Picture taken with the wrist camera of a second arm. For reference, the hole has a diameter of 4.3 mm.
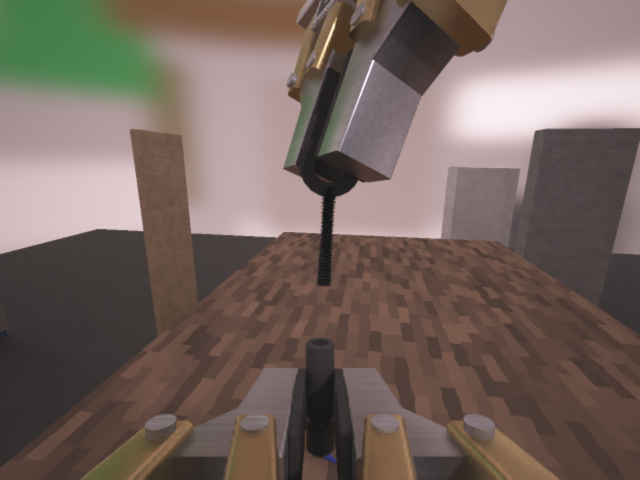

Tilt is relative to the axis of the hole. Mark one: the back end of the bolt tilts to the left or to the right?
right
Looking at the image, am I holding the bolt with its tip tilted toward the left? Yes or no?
Yes
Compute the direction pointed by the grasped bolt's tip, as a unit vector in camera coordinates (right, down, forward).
[-0.06, 1.00, 0.06]
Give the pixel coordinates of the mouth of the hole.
[319, 342]
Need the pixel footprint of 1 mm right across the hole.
3.9
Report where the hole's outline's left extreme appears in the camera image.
[311, 342]
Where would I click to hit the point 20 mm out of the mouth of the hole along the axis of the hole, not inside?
[319, 264]
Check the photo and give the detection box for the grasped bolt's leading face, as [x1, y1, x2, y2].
[316, 283, 331, 286]
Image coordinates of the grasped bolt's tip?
[323, 285]
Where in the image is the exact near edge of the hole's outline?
[319, 345]
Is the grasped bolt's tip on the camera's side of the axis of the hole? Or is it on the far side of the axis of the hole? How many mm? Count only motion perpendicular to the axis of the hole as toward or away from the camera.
0 mm
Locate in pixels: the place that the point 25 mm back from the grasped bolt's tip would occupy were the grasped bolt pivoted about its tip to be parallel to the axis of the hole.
[323, 186]
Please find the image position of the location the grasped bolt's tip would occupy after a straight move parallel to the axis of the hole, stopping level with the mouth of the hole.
[323, 341]
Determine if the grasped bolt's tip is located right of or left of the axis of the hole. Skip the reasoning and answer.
right
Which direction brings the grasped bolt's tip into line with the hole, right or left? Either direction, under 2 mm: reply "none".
none
